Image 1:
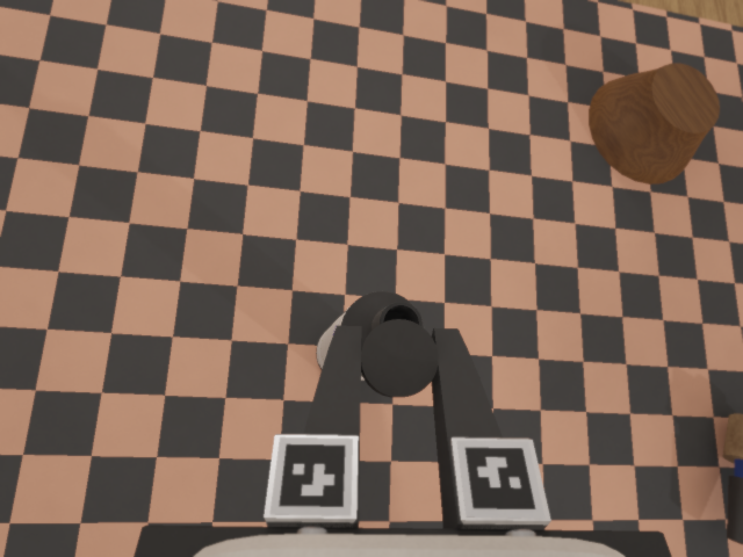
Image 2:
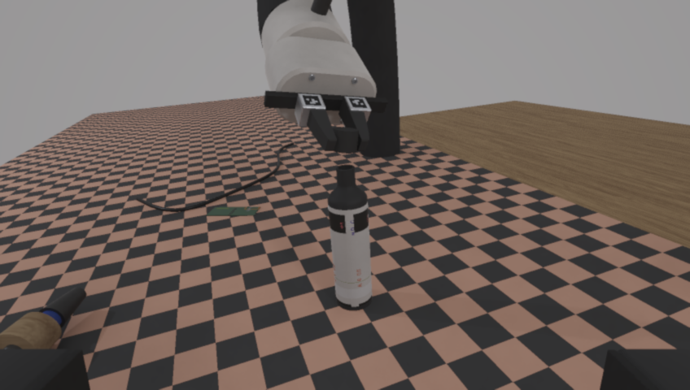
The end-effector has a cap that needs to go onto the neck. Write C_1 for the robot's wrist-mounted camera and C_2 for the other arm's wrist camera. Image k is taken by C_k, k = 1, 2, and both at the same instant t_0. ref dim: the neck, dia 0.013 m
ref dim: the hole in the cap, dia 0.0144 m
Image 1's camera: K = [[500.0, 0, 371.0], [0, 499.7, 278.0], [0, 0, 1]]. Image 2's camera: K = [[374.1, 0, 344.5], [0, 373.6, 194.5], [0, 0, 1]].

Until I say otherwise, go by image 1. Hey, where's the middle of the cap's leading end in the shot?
(394, 362)
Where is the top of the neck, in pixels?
(401, 323)
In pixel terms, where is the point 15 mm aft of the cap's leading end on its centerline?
(399, 357)
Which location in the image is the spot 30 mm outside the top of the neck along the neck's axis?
(434, 305)
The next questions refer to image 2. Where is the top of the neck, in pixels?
(345, 167)
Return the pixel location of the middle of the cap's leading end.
(343, 150)
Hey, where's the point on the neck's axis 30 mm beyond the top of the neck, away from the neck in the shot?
(342, 123)
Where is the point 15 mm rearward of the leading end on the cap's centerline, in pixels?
(345, 129)
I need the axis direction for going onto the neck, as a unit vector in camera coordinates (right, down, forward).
[0.07, 0.93, 0.37]
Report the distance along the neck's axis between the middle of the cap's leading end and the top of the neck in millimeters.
8.5 mm
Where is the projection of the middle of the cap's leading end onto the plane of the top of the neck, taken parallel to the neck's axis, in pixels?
(344, 162)
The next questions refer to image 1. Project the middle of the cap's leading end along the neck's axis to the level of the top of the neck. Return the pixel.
(386, 363)
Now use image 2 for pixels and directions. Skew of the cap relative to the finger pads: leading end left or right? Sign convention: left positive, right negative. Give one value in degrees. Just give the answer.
0
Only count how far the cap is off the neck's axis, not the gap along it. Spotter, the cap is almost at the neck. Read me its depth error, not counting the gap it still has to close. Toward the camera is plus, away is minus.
-12.6 mm
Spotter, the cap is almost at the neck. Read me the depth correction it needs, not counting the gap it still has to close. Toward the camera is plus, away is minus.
+12.6 mm
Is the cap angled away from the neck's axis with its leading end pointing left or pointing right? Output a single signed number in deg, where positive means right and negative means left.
-9
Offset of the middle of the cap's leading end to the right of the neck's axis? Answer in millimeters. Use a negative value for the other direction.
-0.2
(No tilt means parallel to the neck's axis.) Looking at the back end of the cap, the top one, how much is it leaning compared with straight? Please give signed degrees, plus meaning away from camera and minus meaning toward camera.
+3°
